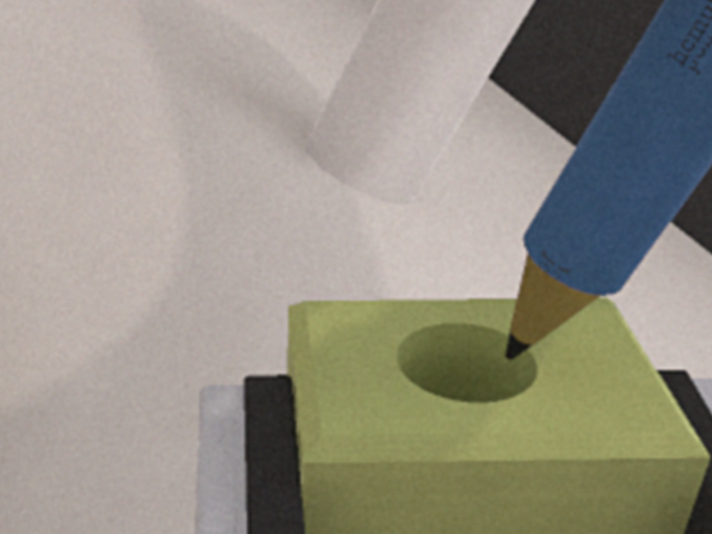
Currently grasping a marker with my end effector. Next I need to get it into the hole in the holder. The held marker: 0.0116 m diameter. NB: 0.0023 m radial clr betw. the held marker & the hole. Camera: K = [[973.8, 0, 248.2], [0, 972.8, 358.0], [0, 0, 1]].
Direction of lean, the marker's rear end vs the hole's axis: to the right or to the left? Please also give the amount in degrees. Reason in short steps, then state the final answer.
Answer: Leading end at [509, 356]
30 mm back along its center line: [656, 134]
If it were straight, that would be at [555, 103]
The difference has a component of 104.2 px to the right
At about 10.92 px/mm, that's 104.2 / 10.92 = 9.5 mm
Its rear end leans asin(9.5 / 30) = 18° that way, so its leading end points to the left
Answer: right, 18°
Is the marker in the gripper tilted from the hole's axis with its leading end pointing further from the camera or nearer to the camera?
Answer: further
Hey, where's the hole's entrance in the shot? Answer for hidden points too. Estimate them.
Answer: [466, 360]
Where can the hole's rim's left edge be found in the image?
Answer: [397, 349]
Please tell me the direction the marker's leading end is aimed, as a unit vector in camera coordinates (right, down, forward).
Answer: [-0.29, 0.70, 0.65]
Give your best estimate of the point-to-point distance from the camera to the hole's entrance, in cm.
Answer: 11.6 cm
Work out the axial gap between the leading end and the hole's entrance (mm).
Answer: 0.9 mm
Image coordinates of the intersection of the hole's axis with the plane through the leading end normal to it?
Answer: [467, 354]
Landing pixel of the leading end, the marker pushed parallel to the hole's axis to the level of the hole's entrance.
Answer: [508, 362]
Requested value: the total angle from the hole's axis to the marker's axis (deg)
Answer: 19°
